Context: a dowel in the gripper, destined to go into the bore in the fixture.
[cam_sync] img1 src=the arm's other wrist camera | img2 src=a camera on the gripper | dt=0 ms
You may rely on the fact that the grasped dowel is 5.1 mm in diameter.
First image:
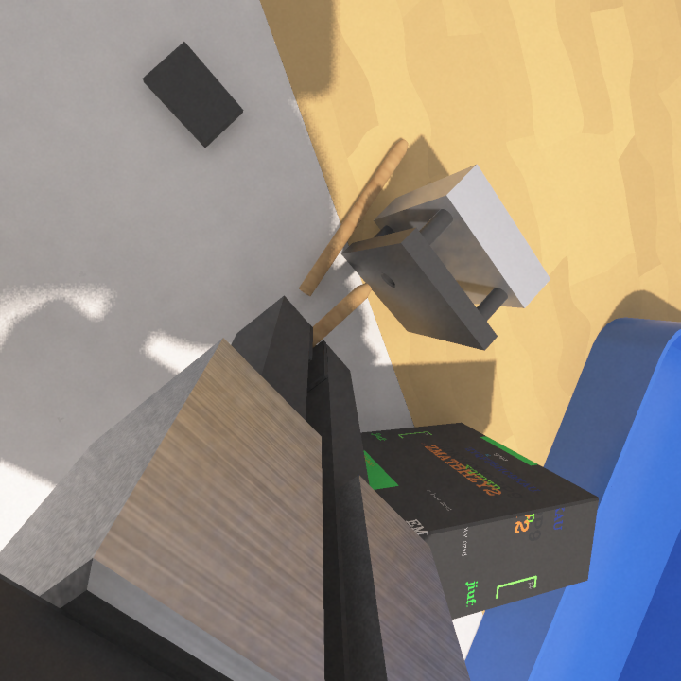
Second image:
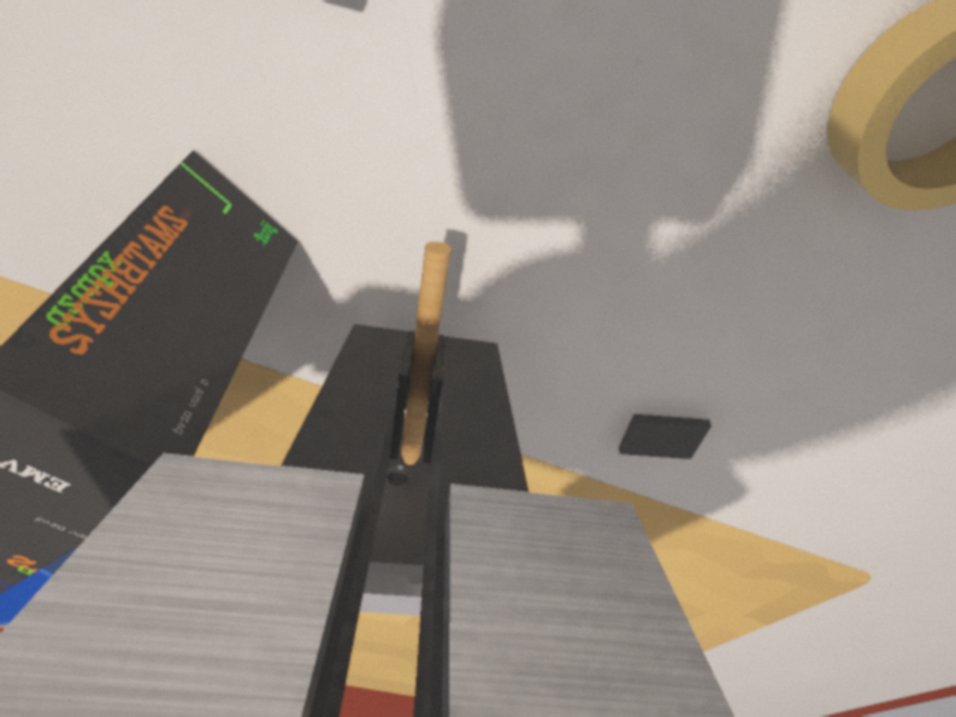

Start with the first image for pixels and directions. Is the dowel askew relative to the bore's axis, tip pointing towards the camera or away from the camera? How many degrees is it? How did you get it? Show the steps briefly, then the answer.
If it were straight, the dowel would be seen about 74° from end-on
It's seen about 75° from end-on
Its back end leans 75 - 74 = 1° away from the camera, so its tip points towards the camera
Answer: Towards, 1°

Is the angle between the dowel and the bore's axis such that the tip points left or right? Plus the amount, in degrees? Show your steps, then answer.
Tip at [368, 286]
20 mm back along its center line: [323, 327]
If it were straight, that would be at [326, 330]
The difference has a component of 3.7 px left
At about 3.14 px/mm, that's 3.7 / 3.14 = 1.2 mm
Its back end leans asin(1.2 / 20) = 3° that way, so its tip points right
Answer: Right, 3°

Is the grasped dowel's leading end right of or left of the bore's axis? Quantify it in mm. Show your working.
Tip at [368, 286], bore at [388, 280]
Gap along the axis ≈ 6.0 mm
Pushed straight in, it lands at [380, 273]
Its miss has a component of 9.9 px left
Scale that way ≈ 3.06 px/mm
Offset = 9.9 / 3.06 = 3.2 mm
Answer: Left, 3.2 mm
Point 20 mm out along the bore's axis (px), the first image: [346, 323]
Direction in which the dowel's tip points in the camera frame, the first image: [0.73, -0.68, 0.10]
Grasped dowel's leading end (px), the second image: [410, 460]
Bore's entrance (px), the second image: [398, 475]
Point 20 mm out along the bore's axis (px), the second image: [399, 430]
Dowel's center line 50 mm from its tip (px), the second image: [429, 312]
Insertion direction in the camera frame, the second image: [-0.12, 0.72, 0.69]
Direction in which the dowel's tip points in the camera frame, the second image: [-0.16, 0.74, 0.65]
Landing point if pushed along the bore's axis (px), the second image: [409, 472]

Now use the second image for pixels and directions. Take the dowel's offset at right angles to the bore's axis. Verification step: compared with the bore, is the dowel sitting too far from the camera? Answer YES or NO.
YES

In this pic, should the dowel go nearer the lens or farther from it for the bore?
Nearer
